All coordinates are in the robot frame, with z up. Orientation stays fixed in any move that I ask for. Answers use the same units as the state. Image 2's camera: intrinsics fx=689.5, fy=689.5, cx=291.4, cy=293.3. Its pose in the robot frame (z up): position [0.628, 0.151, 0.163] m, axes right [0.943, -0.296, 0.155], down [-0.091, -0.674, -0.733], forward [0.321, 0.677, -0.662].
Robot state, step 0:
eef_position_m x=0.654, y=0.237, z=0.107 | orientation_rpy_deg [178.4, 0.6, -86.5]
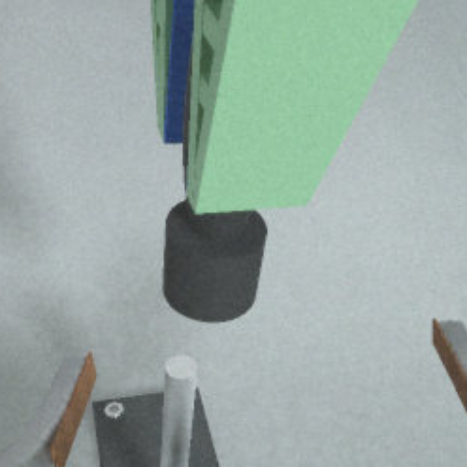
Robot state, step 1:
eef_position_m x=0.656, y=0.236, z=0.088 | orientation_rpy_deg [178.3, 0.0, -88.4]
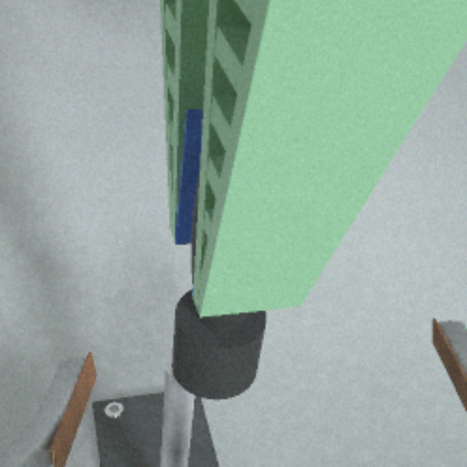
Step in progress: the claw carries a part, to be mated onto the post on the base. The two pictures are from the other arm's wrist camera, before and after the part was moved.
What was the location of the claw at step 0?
x=0.654, y=0.237, z=0.107
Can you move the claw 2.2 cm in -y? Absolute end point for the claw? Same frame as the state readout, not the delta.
x=0.656, y=0.214, z=0.088
